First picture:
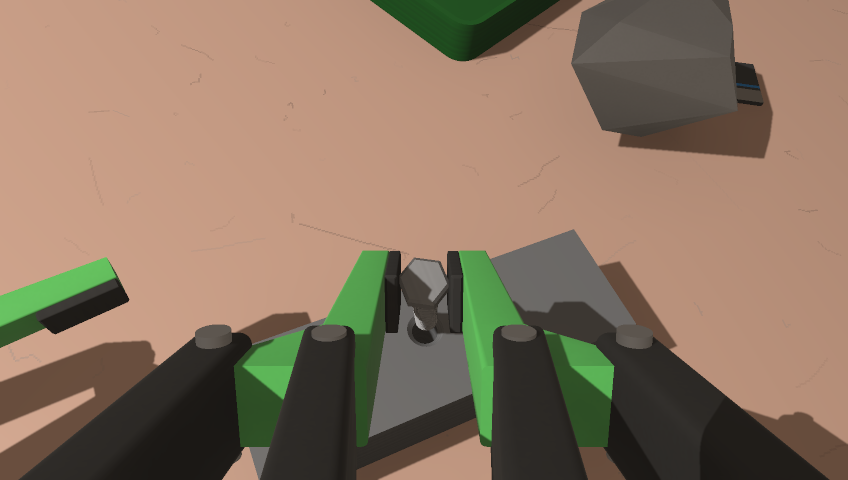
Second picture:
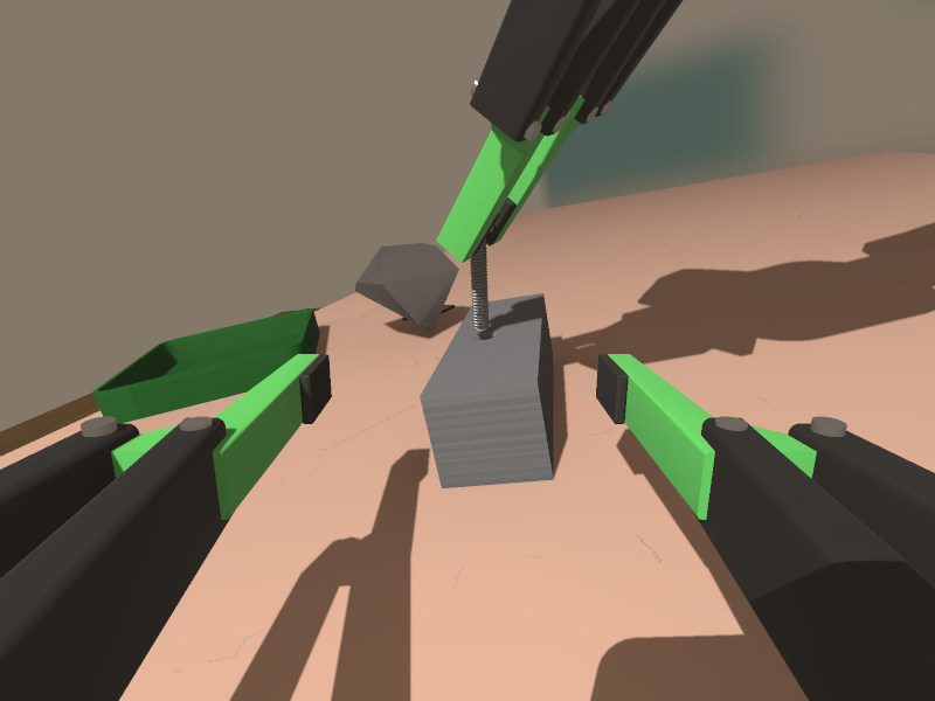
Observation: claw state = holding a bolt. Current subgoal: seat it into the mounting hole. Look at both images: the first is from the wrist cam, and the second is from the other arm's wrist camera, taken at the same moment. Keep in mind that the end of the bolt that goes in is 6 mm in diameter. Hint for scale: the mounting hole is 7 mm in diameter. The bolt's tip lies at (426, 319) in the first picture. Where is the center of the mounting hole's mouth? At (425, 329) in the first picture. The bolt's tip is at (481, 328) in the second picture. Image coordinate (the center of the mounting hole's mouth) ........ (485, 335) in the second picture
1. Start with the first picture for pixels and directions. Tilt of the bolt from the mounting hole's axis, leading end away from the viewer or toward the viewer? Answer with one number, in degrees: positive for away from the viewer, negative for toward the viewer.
15

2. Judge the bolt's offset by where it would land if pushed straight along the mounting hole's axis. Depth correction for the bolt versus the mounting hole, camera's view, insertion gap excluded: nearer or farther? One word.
nearer

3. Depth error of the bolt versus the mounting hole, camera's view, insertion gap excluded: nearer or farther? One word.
farther

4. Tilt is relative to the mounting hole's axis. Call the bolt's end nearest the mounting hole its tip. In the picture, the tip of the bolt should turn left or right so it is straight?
left

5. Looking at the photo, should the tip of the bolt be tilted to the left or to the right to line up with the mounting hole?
To the left.
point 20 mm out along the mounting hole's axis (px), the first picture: (433, 295)
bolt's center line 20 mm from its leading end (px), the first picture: (425, 303)
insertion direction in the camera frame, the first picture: [-0.09, 0.53, 0.85]
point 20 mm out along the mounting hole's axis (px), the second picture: (475, 283)
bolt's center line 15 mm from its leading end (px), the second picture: (479, 290)
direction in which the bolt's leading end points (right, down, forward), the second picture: [0.05, 0.87, 0.50]
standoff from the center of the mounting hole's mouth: 2.9 mm
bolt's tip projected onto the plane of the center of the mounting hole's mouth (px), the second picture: (482, 335)
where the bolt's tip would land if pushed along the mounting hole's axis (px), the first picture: (425, 324)
